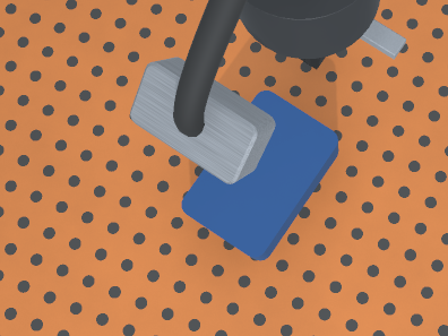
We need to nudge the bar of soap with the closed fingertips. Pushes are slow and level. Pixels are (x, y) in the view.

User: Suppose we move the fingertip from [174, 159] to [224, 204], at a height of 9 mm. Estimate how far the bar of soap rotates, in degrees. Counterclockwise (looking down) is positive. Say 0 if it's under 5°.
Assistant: 23
